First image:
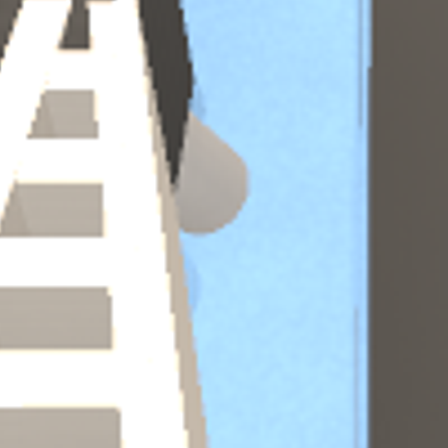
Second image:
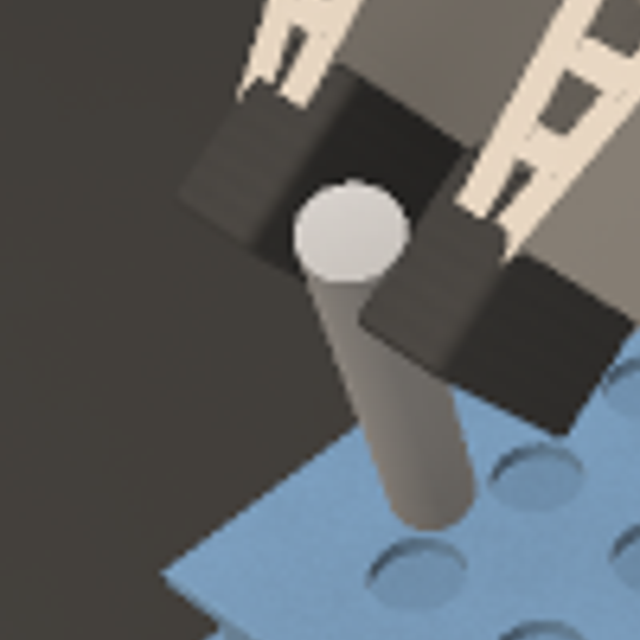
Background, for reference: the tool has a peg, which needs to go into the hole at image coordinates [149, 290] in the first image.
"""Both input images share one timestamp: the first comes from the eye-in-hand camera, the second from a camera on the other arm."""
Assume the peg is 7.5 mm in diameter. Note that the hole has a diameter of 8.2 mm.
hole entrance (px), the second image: (537, 477)
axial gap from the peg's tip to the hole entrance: 0.2 cm
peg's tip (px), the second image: (432, 490)
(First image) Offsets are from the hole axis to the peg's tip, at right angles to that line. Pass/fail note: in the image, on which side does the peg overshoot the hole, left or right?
Right
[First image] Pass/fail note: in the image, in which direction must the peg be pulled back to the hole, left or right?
Left
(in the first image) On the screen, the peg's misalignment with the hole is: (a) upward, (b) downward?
(a) upward
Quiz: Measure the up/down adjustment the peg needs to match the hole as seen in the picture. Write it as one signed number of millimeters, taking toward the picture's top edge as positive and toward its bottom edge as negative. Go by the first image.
-8 mm
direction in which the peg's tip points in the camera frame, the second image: [-0.08, 0.43, 0.90]
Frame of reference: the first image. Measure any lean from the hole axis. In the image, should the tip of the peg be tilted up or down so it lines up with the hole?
up
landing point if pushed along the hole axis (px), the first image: (209, 190)
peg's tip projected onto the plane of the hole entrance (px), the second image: (434, 504)
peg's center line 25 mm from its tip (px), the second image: (396, 378)
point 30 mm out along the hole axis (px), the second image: (511, 222)
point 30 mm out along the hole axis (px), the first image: (61, 294)
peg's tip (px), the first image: (206, 189)
